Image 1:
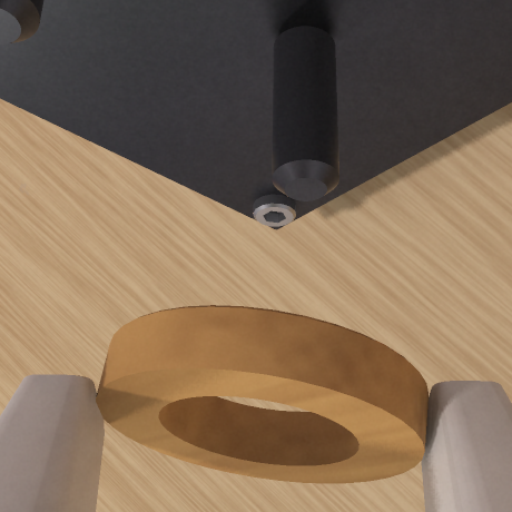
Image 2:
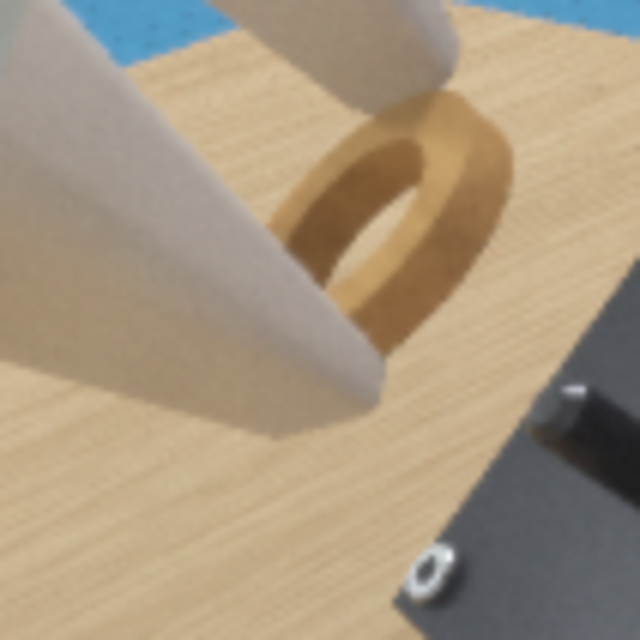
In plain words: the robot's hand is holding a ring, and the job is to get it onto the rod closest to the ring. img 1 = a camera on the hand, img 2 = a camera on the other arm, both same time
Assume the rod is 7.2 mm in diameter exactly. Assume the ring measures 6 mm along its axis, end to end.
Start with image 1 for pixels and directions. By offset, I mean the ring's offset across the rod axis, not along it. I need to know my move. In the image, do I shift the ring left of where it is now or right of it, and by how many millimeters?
Right of it, 4 mm
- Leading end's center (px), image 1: x=267, y=376
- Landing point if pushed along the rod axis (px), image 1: x=270, y=189
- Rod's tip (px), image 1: x=305, y=189
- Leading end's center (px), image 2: x=392, y=257
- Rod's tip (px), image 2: x=546, y=403

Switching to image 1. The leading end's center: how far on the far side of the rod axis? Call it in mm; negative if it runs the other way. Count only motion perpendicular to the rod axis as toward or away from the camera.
0
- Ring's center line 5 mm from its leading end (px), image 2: x=353, y=224
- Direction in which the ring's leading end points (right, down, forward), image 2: [0.63, 0.64, 0.44]
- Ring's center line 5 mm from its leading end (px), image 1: x=259, y=427
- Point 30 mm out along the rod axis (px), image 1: x=308, y=472
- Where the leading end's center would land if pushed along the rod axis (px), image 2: x=553, y=369

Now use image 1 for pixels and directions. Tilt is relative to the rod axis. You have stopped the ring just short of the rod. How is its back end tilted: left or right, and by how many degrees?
Left, 8°

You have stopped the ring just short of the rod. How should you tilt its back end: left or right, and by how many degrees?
Right, 8°
